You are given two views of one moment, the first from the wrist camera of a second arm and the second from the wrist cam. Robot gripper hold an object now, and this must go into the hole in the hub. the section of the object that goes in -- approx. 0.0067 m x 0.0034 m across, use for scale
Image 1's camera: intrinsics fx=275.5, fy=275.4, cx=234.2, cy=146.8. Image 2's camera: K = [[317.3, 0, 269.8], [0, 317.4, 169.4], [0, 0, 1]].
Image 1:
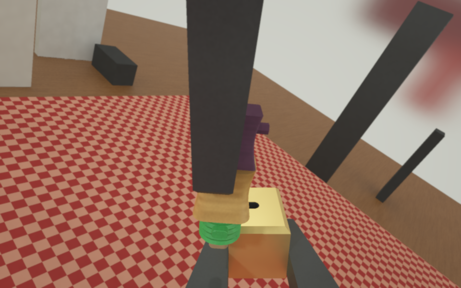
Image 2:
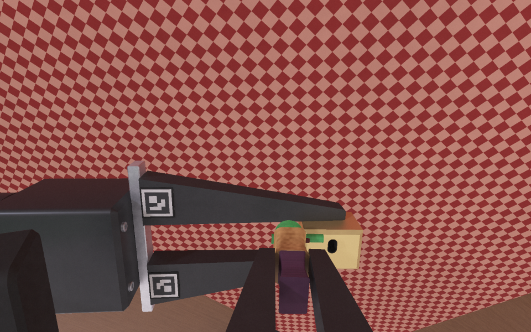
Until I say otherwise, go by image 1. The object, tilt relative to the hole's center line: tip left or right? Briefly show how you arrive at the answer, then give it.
Tip at [218, 245]
20 mm back along its center line: [222, 198]
If it were straight, that would be at [217, 197]
The difference has a component of 5.5 px right
At about 3.1 px/mm, that's 5.5 / 3.1 = 1.8 mm
Its back end leans asin(1.8 / 20) = 5° that way, so its tip points left
So: Left
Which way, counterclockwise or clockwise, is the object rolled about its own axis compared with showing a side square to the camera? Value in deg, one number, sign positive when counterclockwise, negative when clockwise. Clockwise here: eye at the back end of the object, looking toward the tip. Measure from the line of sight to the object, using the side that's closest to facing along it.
1
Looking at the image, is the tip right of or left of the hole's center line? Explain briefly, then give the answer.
Tip at [218, 245], hole at [249, 205]
Gap along the axis ≈ 0.4 mm
Pushed straight in, it lands at [218, 246]
Its miss has a component of 30.5 px left
Scale that way ≈ 2.54 px/mm
Offset = 30.5 / 2.54 = 12.0 mm
So: Left
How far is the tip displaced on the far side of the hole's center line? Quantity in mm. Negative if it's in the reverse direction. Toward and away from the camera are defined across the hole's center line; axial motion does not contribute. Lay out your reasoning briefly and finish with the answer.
Image 1: tip at [218, 245], hole at [249, 205]
Image 2: tip at [288, 225], hole at [332, 246]
Let g be the gap along the axis, d the offset away from image 1's camera, and s the offset to the right in image 1
s ≈ -12.0 mm
In image 1 it looks -14.2 mm out along the axis: 0.81 g + 0.58 d + 0.04 s = -14.2
In image 2 it looks -17.2 mm across the axis (right is positive): 0.91 d - 0.41 s = -17.2
Solving: g = 0.5 mm, d = -24.3 mm
So: -24.3
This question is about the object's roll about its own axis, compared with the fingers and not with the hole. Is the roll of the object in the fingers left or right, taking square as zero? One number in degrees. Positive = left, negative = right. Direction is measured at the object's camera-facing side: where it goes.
0
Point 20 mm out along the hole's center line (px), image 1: [250, 164]
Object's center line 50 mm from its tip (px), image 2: [293, 295]
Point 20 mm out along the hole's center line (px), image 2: [341, 267]
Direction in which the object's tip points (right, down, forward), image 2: [0.01, -0.36, 0.93]
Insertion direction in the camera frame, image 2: [-0.02, -0.27, 0.96]
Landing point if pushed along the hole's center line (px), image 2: [288, 225]
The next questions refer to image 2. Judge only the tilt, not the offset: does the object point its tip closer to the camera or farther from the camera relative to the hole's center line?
Closer
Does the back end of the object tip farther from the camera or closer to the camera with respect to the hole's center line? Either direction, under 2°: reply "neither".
Farther
